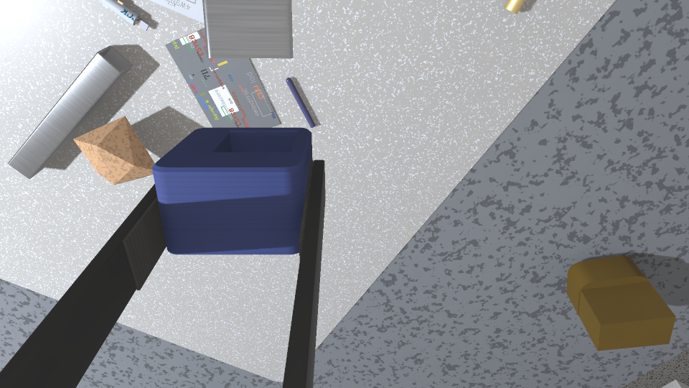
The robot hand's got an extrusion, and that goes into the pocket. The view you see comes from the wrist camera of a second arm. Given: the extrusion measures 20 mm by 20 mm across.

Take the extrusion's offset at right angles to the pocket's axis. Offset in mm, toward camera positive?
2 mm
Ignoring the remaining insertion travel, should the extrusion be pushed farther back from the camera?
Yes.
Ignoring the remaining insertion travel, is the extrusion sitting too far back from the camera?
No.
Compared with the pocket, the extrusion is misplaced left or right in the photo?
Right
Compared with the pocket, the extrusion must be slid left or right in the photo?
Left
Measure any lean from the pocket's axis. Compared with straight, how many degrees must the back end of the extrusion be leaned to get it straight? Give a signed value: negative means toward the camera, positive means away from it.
-6°
